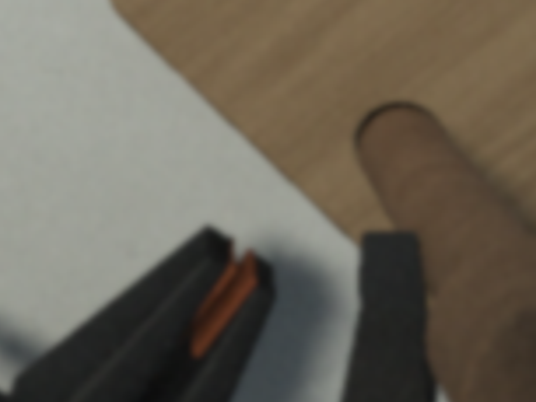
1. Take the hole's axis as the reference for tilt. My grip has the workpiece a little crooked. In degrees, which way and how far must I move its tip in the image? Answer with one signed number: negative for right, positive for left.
-7°
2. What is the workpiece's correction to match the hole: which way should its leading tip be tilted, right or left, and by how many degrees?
Right, 7 degrees
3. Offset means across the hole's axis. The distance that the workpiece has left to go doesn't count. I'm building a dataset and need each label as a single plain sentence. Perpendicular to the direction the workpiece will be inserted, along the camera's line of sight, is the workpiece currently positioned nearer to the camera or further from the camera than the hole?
It is positioned nearer to the camera.
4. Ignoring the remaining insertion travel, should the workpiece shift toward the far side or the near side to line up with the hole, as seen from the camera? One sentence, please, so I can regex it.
It should shift toward the far side.
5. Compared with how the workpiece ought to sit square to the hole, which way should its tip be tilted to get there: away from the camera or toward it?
Toward it
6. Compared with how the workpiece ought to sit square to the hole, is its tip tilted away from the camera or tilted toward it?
Away from the camera
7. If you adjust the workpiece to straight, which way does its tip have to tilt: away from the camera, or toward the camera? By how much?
Toward the camera, 12 degrees
